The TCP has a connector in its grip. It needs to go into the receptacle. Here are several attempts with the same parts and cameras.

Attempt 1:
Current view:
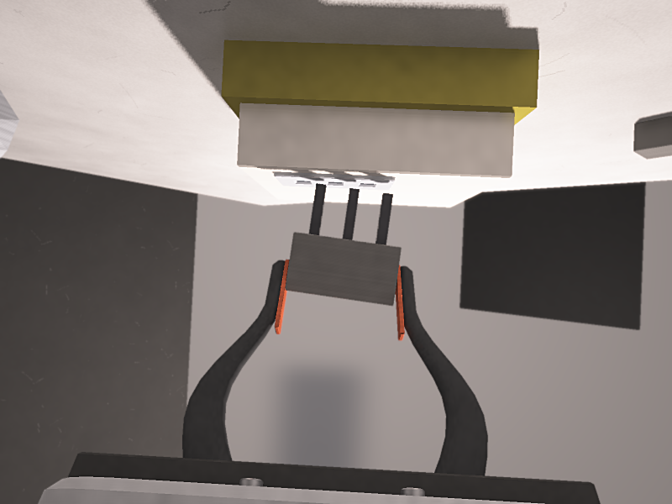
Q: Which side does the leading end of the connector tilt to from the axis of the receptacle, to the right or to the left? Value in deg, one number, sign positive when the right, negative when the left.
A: +5
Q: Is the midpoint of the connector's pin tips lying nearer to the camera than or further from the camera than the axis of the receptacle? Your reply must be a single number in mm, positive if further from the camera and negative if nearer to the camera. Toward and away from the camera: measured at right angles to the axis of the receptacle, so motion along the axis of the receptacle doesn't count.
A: -5
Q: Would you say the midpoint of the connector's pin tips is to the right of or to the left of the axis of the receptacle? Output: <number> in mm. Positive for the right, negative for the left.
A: +7
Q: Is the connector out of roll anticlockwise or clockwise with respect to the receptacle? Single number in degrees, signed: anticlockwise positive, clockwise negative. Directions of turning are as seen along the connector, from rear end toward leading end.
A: -1
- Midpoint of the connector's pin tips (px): (354, 189)
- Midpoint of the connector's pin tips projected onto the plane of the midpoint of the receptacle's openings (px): (354, 182)
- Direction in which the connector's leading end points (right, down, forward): [0.14, -0.99, 0.04]
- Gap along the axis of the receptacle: 3 mm

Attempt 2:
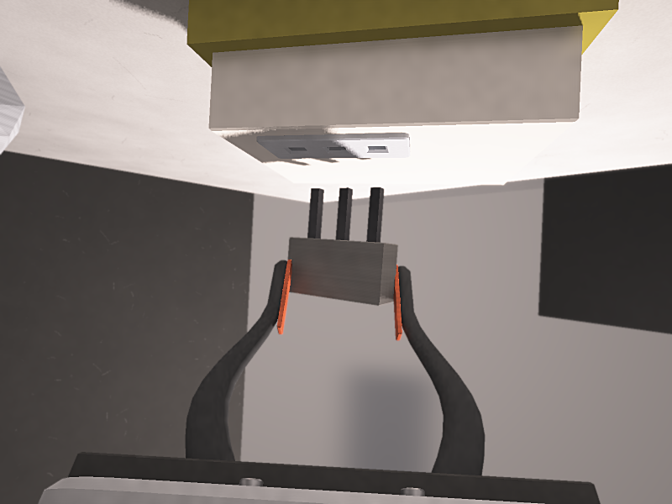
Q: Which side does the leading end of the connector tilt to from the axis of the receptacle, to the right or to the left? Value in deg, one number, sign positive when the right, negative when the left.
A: +1
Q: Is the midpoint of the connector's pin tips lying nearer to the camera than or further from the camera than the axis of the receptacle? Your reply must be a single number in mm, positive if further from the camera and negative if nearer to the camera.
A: +23
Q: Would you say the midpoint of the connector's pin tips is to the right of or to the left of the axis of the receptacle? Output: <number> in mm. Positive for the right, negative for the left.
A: +4
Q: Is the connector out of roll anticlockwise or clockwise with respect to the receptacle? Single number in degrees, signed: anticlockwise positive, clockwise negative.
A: +17
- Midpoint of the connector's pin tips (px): (346, 188)
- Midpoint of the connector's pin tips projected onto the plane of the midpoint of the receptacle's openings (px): (347, 168)
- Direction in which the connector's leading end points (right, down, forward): [0.07, -1.00, -0.01]
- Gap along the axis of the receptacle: 7 mm

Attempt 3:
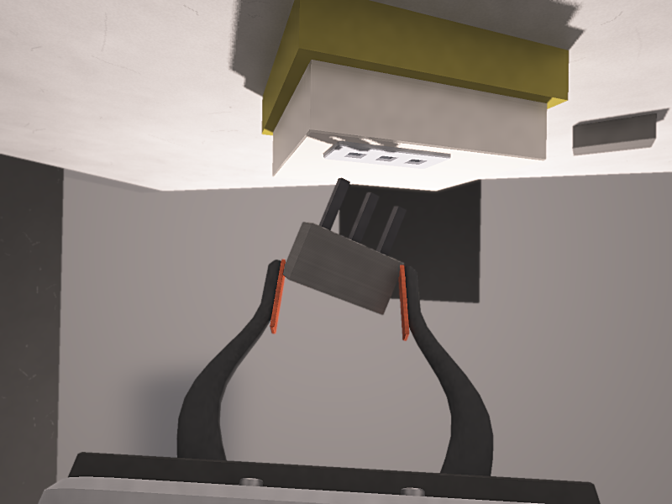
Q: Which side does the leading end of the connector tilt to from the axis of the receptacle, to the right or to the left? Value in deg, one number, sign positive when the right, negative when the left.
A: +21
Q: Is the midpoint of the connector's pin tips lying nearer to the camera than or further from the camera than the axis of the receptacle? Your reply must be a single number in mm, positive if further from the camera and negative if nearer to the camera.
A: -2
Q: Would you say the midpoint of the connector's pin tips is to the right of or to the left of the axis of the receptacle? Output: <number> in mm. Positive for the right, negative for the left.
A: -5
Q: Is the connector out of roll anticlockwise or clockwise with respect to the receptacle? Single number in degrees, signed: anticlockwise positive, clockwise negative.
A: -2
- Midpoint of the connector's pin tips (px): (373, 194)
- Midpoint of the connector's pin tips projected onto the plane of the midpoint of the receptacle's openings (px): (373, 157)
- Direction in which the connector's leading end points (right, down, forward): [0.38, -0.92, 0.03]
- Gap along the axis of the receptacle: 13 mm

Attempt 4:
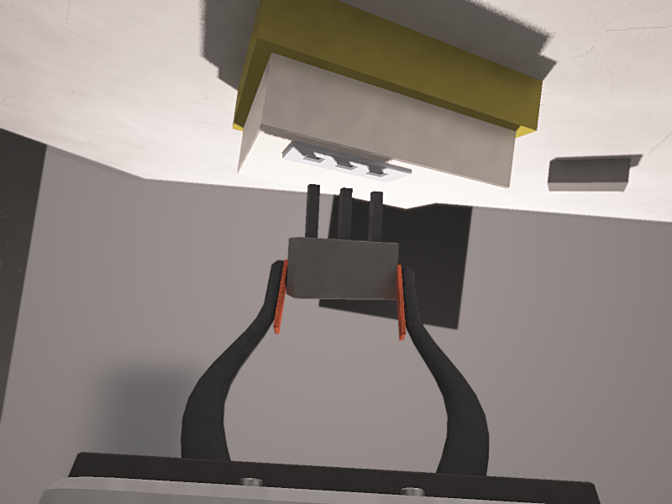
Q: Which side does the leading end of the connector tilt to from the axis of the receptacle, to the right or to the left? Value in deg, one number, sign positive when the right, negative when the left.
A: -5
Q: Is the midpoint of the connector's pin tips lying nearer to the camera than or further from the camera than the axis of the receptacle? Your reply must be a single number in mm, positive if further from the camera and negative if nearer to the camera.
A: +3
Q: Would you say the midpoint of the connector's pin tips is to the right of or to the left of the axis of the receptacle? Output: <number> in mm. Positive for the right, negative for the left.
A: +1
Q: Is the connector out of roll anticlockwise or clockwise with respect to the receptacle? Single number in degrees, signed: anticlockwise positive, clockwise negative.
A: +1
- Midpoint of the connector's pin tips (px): (346, 188)
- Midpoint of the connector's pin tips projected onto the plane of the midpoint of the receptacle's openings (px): (348, 169)
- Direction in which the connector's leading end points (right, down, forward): [0.05, -1.00, 0.01]
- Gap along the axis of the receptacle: 7 mm

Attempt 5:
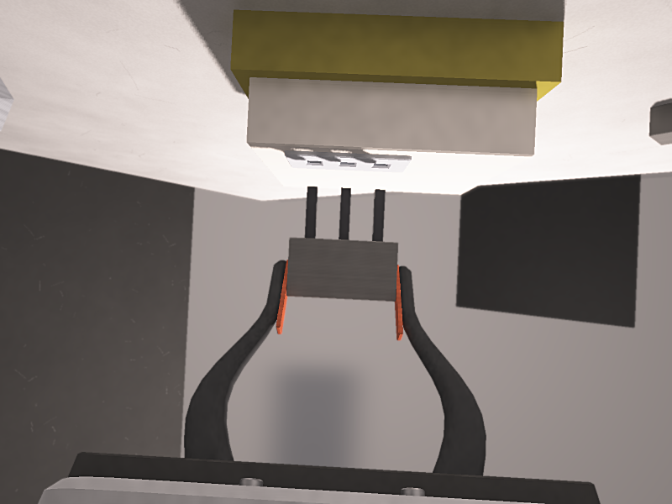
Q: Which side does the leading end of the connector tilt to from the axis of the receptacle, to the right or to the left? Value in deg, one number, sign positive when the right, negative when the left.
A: 0
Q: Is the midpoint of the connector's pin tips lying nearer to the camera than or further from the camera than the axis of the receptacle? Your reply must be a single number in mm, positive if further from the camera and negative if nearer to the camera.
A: 0
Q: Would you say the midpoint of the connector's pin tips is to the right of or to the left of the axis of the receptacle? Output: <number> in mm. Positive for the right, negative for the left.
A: 0
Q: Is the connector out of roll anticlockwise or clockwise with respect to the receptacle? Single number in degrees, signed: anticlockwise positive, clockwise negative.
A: 0
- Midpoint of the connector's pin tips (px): (346, 188)
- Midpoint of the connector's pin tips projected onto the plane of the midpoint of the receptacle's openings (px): (347, 164)
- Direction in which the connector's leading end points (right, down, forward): [0.05, -1.00, 0.01]
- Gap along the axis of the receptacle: 9 mm

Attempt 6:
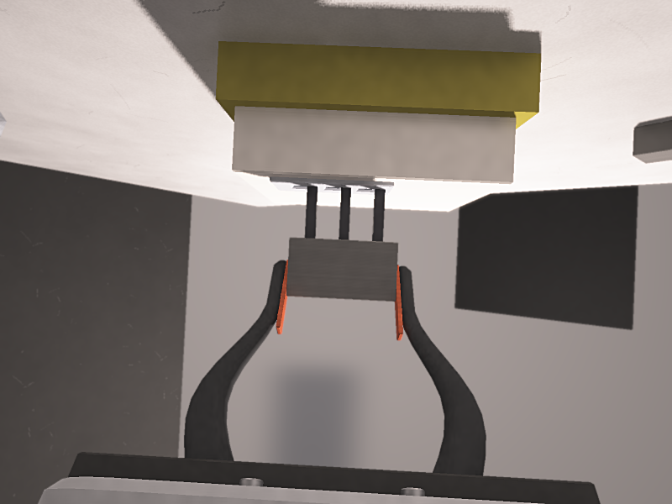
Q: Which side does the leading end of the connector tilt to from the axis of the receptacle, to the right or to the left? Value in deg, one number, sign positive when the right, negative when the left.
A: 0
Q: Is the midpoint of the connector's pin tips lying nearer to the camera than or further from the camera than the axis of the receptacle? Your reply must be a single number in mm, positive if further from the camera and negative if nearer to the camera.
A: -3
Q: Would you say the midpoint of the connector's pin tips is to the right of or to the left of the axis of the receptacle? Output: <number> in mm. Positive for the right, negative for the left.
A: +5
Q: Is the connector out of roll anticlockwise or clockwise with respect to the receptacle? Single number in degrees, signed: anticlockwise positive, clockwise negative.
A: 0
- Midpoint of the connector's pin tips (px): (346, 188)
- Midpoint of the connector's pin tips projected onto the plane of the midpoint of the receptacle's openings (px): (346, 188)
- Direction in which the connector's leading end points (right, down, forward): [0.05, -1.00, 0.01]
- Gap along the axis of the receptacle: 0 mm

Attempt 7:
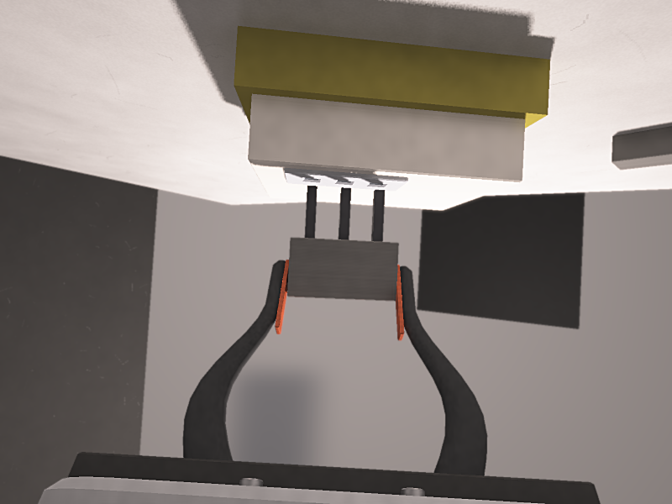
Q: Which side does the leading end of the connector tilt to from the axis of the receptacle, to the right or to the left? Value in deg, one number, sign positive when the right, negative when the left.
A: -1
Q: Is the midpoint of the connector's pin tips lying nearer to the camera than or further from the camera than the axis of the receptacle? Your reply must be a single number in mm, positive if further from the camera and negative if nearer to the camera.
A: -2
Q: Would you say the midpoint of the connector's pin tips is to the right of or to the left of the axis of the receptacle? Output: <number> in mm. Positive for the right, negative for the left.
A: +1
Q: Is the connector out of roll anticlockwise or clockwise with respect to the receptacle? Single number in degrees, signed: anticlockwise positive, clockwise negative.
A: +1
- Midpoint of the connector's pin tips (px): (345, 188)
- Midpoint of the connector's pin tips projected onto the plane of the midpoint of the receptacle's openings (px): (346, 181)
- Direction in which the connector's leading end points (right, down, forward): [0.05, -1.00, 0.01]
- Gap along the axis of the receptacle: 3 mm

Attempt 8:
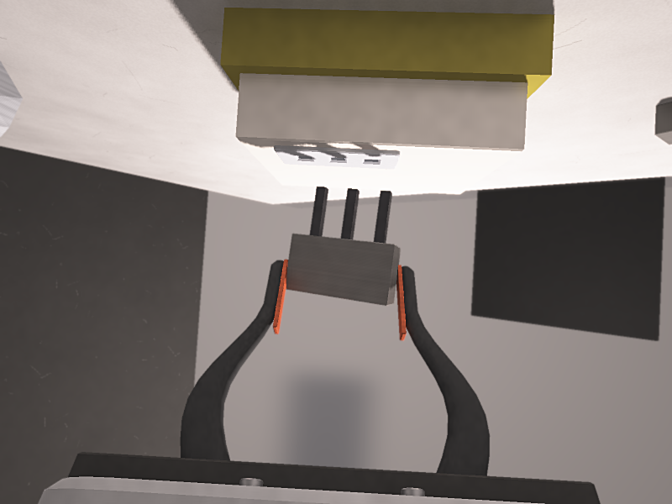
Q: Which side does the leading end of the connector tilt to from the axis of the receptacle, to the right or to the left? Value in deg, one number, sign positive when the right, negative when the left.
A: +4
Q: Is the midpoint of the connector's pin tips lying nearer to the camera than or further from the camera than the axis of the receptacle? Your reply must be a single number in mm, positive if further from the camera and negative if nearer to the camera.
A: +1
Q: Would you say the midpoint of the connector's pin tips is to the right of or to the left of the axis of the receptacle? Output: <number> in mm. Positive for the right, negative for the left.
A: +6
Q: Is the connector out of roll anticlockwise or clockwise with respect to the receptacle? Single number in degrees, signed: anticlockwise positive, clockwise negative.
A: +15
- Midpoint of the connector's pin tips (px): (353, 189)
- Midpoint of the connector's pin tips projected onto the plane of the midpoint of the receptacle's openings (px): (355, 162)
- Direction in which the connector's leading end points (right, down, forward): [0.14, -0.99, 0.05]
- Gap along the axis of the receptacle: 10 mm
